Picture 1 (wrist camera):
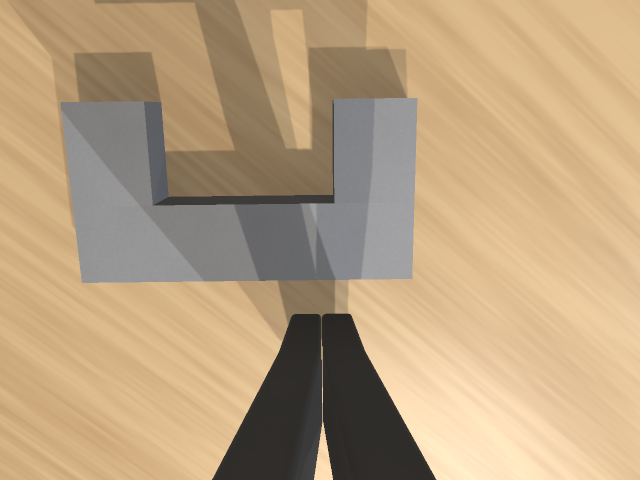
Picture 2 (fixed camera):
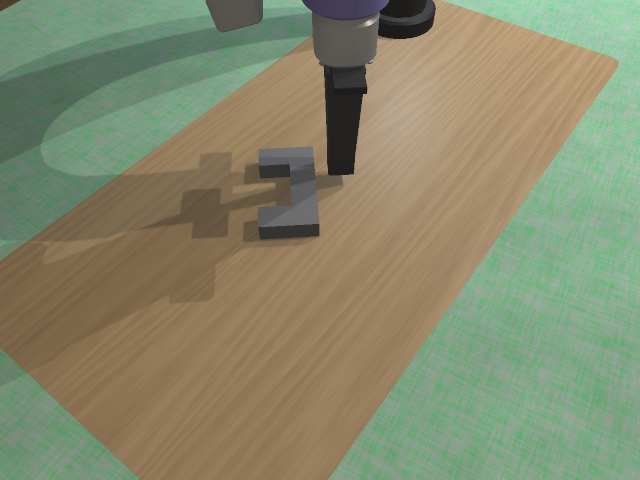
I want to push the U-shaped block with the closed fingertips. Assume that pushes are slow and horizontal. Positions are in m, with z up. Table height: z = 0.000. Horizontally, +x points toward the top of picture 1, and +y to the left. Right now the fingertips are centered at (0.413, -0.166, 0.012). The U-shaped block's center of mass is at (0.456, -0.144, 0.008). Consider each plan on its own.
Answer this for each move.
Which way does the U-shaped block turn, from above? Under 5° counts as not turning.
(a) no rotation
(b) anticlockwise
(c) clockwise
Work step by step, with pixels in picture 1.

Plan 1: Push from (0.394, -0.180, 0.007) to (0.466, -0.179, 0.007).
Center of mass: (247, 205)
Path: (366, 396) to (368, 170)
Looking along the push, its line passes 0.035 m right of the center of mass.
Pushing on the right turns it counterclockwise.
Answer: b

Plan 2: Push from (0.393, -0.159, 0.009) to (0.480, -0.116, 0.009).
Center of mass: (247, 205)
Path: (302, 403) to (146, 123)
Looking along the push, its line passes 0.014 m left of the center of mass.
Pushing on the left turns it clockwise.
Answer: c

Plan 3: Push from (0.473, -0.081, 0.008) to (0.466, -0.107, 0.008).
Center of mass: (247, 205)
Path: (24, 149) to (118, 173)
The line of the push goes through the center of mass.
That leaves almost no lever to turn it.
Answer: a

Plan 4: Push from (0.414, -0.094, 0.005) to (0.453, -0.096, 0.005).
Center of mass: (247, 205)
Path: (96, 336) to (88, 214)
Looking along the push, its line passes 0.048 m left of the center of mass.
Pushing on the left turns it clockwise.
Answer: c

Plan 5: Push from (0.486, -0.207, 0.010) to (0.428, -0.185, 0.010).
Center of mass: (247, 205)
Path: (472, 101) to (385, 298)
Looking along the push, its line passes 0.048 m left of the center of mass.
Pushing on the left turns it clockwise.
Answer: c

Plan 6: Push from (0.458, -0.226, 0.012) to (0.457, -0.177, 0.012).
Center of mass: (247, 205)
Path: (533, 202) to (361, 204)
The line of the push goes through the center of mass.
That leaves almost no lever to turn it.
Answer: a

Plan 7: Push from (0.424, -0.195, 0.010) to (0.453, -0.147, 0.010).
Center of mass: (247, 205)
Path: (419, 312) to (258, 217)
Looking along the push, its line passes 0.001 m left of the center of mass.
The fingertip meets that side 58° from head-on, so it slides along it, and the force ends up right of the center of mass.
That turns it counterclockwise.
Answer: b

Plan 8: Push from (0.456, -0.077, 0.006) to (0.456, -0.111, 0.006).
Center of mass: (247, 205)
Path: (24, 207) to (137, 205)
The line of the push goes through the center of mass.
That leaves almost no lever to turn it.
Answer: a
